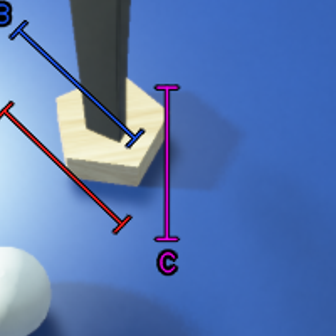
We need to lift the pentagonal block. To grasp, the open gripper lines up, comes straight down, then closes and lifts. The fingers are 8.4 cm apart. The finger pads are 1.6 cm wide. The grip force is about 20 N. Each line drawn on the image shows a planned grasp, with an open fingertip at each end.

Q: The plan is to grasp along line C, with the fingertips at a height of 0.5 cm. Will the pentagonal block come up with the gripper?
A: No.
